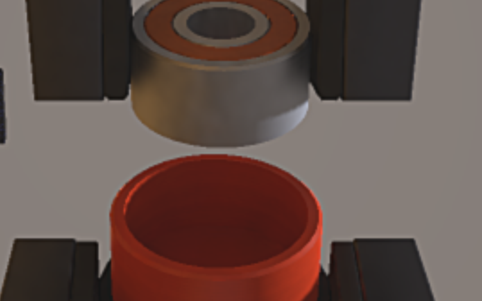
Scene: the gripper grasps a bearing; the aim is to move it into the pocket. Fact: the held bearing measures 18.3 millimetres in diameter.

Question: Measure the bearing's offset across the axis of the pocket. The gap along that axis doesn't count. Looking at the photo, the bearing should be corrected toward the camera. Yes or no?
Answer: Yes
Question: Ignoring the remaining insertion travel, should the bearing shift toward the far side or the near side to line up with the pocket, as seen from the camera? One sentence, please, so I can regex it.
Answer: It should shift toward the near side.
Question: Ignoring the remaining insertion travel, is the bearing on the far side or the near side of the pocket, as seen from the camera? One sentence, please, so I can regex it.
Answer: It is on the far side.
